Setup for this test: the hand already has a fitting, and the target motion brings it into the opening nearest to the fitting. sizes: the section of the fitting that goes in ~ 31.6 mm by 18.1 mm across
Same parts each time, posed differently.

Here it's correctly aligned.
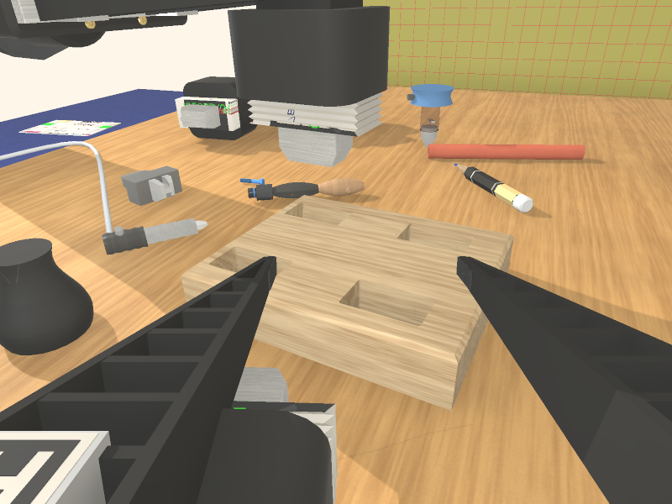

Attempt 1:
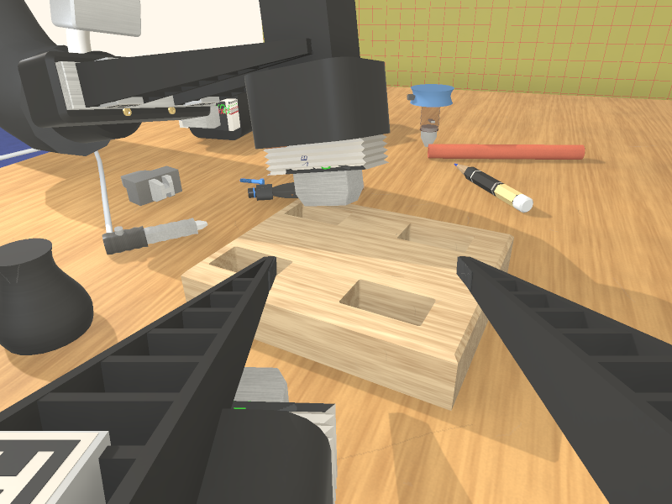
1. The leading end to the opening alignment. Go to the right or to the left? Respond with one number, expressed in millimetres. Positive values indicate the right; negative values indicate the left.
-6.6
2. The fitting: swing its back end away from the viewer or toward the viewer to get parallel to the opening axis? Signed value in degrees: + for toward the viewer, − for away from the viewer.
+14
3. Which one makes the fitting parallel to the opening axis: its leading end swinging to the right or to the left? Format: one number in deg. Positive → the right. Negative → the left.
-5
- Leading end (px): (331, 203)
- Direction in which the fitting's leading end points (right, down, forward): [0.11, 0.96, 0.26]

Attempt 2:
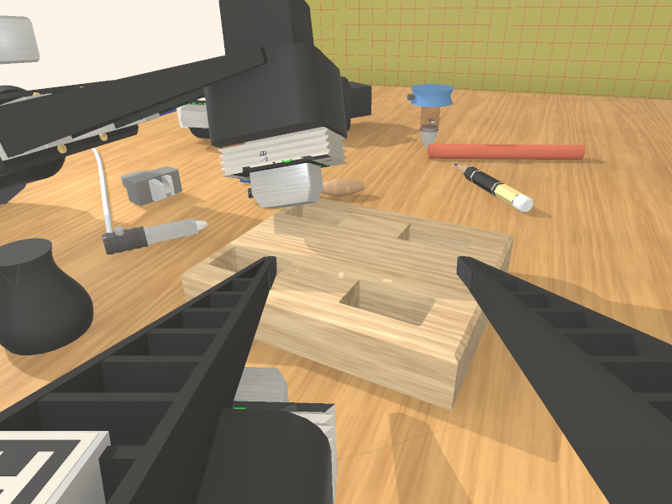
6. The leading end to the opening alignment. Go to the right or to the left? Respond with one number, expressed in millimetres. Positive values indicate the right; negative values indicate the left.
+14.6
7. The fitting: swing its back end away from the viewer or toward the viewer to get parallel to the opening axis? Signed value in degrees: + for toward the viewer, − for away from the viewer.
+27
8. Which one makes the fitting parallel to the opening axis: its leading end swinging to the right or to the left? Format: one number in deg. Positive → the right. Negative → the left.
-4
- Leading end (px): (289, 205)
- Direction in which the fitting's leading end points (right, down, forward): [0.12, 0.99, 0.03]

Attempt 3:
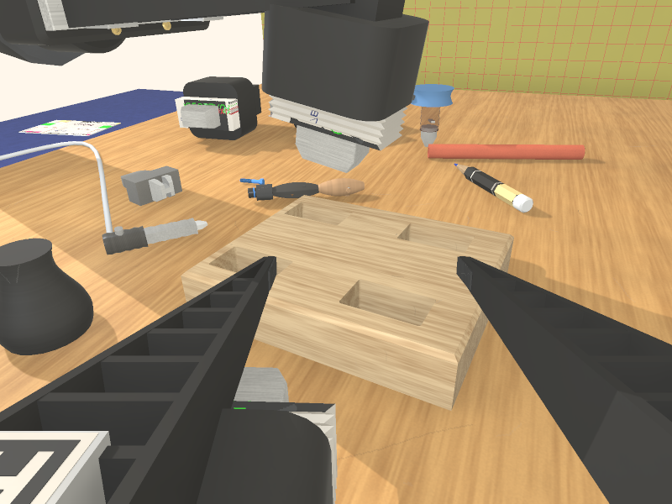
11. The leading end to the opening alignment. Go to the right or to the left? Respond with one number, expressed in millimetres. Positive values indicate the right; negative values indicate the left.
-6.8
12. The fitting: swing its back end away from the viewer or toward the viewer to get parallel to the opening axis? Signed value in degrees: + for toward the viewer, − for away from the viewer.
-5
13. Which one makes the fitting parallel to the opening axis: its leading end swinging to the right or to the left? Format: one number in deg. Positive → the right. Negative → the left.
+8
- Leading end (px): (330, 161)
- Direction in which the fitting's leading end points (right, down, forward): [-0.13, 0.82, 0.55]

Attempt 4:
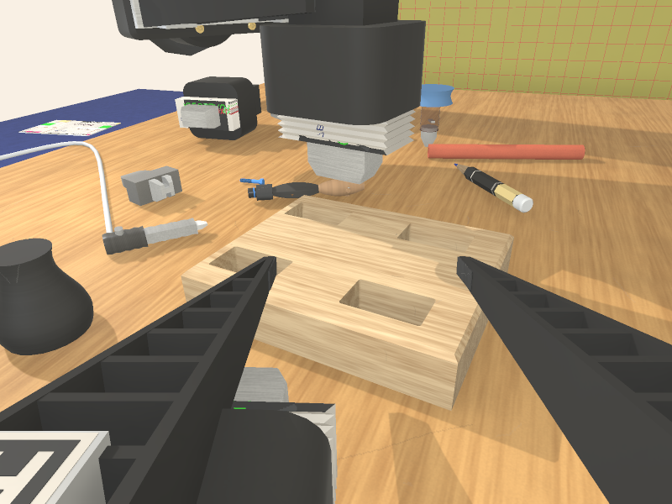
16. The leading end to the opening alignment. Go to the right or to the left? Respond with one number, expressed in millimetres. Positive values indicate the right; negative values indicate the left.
-13.7
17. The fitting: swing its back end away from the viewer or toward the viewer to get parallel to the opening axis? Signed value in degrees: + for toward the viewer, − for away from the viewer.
0
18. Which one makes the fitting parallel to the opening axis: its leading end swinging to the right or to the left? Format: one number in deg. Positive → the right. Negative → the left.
0
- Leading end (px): (345, 175)
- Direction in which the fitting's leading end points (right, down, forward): [0.02, 0.88, 0.48]

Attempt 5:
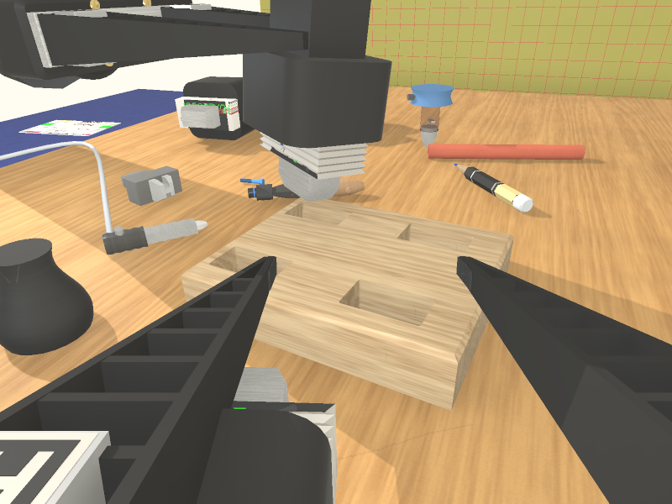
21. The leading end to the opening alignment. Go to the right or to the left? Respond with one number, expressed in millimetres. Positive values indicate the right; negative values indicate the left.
+5.5
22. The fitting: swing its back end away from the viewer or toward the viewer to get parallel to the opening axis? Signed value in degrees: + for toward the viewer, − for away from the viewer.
+1
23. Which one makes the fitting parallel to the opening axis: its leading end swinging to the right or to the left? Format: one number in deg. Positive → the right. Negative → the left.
+6
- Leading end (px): (307, 191)
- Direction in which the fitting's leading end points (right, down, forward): [-0.09, 0.88, 0.46]

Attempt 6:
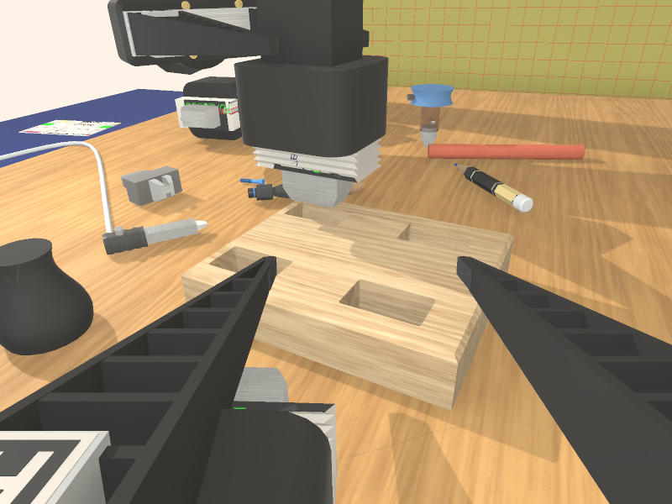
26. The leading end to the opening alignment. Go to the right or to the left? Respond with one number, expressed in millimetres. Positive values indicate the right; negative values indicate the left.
0.0
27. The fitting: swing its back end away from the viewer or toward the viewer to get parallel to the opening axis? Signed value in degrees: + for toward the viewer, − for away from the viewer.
0
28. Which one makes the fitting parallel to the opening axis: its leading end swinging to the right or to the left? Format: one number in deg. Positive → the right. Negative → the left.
0
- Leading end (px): (318, 198)
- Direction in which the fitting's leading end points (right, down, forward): [0.02, 0.88, 0.48]

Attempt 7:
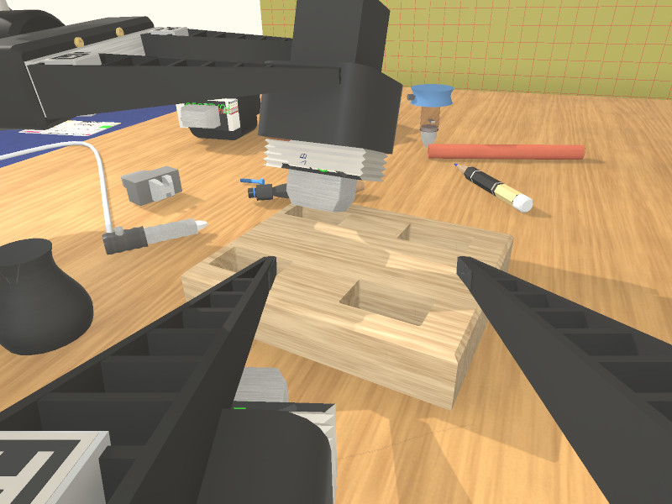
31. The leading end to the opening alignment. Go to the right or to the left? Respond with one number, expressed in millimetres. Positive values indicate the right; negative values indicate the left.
-0.1
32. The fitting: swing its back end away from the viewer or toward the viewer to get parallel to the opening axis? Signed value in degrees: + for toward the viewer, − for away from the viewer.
+17
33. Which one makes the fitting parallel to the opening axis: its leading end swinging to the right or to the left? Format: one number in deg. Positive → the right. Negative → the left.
+9
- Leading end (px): (318, 207)
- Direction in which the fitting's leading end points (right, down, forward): [-0.13, 0.97, 0.19]
